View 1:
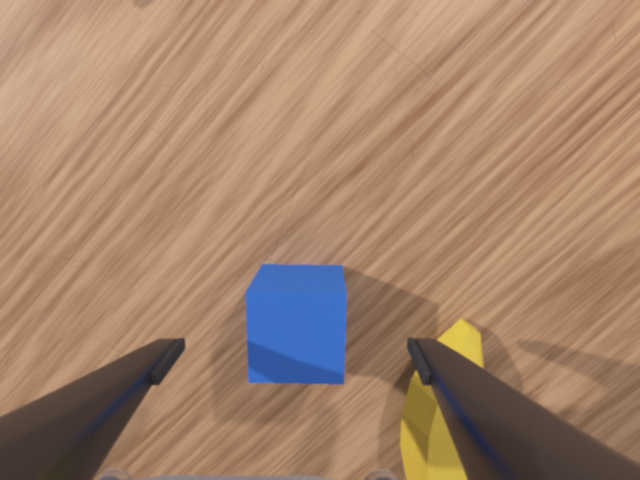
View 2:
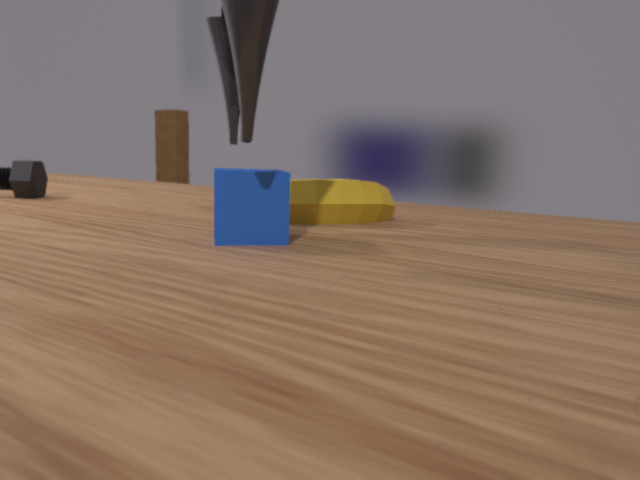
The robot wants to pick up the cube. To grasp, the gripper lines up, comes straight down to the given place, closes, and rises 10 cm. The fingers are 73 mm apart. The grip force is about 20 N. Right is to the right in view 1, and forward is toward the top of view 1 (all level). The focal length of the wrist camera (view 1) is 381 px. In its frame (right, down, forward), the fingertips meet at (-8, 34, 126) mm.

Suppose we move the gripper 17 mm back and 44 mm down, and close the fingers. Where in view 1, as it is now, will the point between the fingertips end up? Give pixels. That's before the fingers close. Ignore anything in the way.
(302, 330)

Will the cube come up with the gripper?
Yes

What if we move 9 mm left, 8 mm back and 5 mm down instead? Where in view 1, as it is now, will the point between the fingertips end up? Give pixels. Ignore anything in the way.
(270, 356)

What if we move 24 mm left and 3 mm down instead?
(224, 337)

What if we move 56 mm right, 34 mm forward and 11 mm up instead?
(490, 249)

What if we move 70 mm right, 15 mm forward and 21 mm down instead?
(487, 279)

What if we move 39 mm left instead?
(177, 341)

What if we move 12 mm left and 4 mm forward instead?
(258, 331)
